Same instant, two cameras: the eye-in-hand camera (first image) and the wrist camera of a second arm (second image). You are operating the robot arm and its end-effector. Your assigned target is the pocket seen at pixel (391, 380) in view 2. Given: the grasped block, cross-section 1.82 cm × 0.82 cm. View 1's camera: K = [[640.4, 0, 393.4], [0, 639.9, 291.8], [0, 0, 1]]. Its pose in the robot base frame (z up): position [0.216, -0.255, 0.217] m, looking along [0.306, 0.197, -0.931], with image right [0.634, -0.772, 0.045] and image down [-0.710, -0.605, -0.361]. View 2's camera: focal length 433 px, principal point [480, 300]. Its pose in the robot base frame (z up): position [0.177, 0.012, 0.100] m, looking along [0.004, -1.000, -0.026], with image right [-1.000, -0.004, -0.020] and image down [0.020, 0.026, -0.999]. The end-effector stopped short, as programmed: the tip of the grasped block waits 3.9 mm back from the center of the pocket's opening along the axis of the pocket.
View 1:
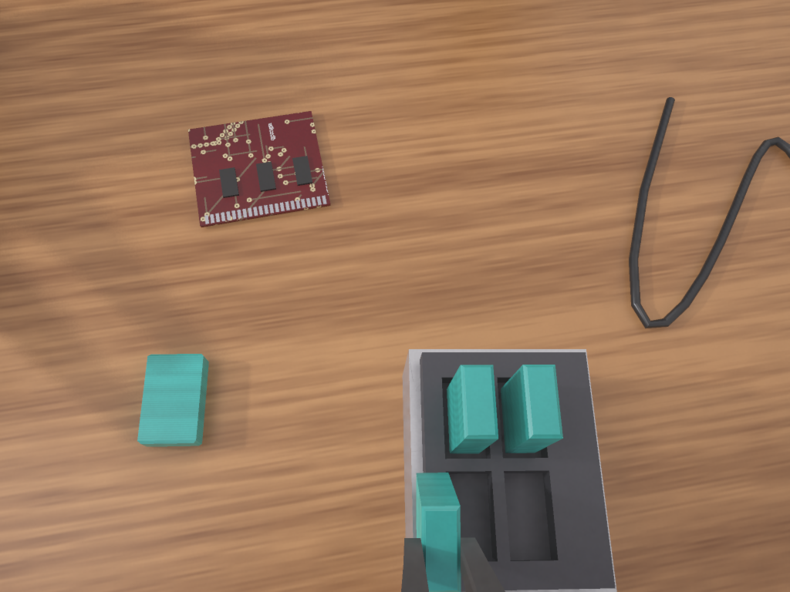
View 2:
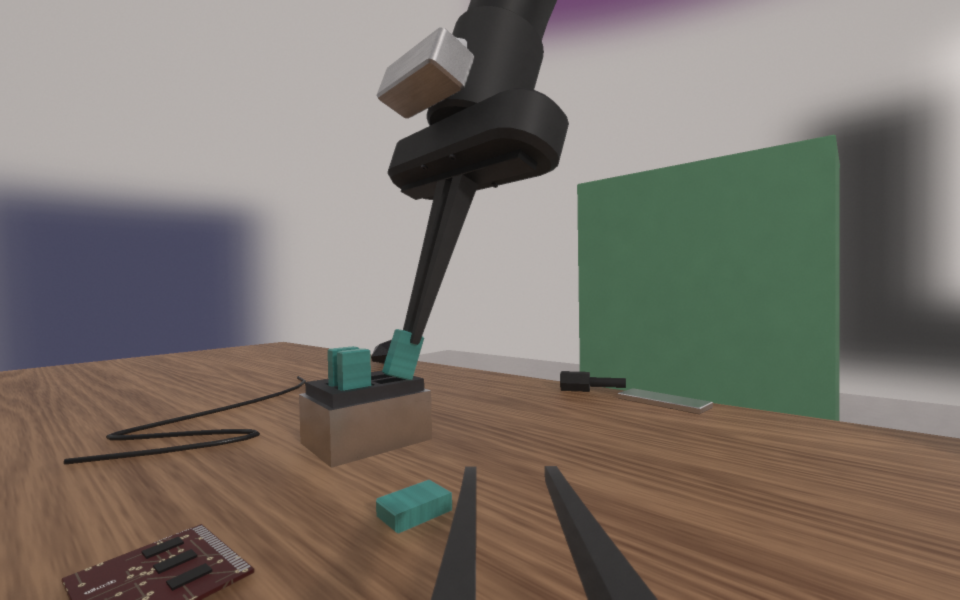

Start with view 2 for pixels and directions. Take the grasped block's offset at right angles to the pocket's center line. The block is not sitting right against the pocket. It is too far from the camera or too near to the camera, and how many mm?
Too near to the camera, by 10 mm.

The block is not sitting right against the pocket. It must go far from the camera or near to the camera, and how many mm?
Far from the camera, by 10 mm.

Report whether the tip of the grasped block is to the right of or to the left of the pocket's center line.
Right

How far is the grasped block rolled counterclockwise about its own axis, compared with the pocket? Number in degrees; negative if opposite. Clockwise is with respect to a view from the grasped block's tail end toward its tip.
0

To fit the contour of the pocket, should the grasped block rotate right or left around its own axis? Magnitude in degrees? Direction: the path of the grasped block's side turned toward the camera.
0°

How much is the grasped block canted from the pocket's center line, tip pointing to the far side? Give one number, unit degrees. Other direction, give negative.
-7

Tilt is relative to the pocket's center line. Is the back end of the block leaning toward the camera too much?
No

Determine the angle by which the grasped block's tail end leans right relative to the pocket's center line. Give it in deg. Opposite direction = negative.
18

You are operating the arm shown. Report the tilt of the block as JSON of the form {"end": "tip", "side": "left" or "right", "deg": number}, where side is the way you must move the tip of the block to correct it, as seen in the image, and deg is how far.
{"end": "tip", "side": "right", "deg": 18}

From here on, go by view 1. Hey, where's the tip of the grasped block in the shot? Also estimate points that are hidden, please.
[432, 507]

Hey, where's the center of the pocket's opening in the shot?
[471, 515]

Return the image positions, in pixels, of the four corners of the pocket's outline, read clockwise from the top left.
[445, 471], [491, 471], [497, 561], [449, 562]

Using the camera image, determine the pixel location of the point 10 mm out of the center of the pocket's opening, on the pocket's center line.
[477, 514]

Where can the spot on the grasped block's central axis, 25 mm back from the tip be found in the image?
[439, 543]

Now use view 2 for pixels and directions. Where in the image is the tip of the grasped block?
[396, 376]

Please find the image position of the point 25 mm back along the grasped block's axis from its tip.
[408, 339]

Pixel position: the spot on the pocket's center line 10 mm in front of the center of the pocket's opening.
[391, 364]

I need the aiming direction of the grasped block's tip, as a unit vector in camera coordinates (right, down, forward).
[-0.26, 0.95, -0.16]

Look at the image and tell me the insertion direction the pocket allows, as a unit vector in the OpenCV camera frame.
[0.02, 1.00, 0.03]

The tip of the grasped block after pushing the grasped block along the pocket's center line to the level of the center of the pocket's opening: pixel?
[397, 382]

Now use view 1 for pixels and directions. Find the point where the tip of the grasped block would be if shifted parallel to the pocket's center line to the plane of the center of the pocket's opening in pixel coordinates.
[430, 508]

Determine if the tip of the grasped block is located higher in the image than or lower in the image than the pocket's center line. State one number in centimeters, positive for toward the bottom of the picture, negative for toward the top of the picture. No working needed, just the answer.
-0.2

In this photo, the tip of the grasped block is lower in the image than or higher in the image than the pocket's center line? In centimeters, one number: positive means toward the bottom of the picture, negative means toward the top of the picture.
-0.2
